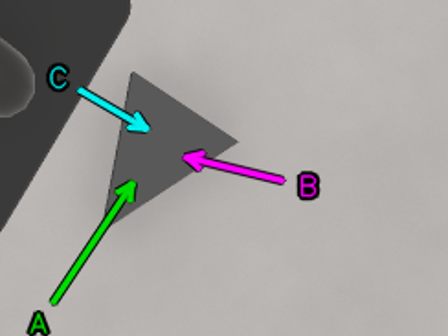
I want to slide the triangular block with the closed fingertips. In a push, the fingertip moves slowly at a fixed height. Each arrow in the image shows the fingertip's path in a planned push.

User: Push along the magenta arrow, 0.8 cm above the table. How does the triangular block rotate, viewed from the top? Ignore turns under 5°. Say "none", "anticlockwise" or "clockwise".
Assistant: anticlockwise
